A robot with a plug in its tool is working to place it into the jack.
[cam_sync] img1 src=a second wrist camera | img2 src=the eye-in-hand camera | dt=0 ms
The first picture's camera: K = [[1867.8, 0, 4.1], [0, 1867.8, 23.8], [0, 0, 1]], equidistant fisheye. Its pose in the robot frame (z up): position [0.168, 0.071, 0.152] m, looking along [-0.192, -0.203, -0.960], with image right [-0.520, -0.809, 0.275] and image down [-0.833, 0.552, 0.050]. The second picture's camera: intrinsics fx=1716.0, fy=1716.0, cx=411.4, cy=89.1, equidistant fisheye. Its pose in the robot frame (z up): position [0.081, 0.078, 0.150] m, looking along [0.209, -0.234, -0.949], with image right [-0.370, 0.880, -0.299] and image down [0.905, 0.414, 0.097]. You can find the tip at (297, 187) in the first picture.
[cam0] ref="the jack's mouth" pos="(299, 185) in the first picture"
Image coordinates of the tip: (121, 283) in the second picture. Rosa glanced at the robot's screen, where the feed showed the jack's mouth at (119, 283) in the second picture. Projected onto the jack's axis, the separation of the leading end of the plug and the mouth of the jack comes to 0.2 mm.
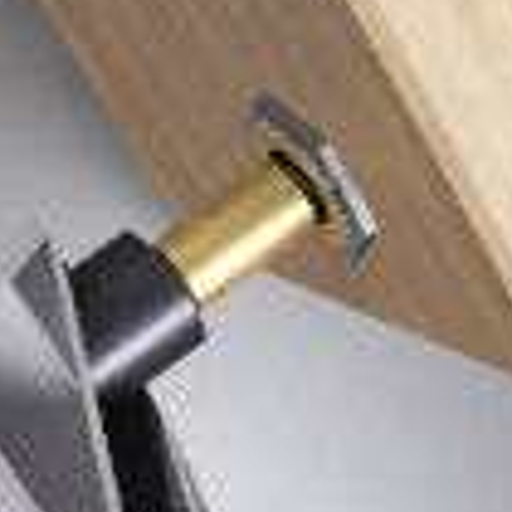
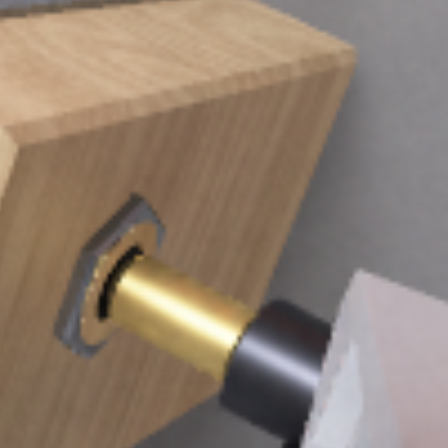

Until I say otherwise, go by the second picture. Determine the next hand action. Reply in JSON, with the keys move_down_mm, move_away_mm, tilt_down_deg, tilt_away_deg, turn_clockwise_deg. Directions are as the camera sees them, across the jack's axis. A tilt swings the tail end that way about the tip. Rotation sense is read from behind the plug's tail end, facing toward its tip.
{"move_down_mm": 0.0, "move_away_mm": 0.0, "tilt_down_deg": 0, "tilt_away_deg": 0, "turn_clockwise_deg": 0}
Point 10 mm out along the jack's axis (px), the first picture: (178, 275)
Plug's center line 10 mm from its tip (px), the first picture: (176, 277)
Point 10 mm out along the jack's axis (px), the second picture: (238, 346)
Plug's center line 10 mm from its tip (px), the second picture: (240, 347)
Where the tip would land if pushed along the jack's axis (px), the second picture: (119, 282)
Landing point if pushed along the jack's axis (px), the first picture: (299, 186)
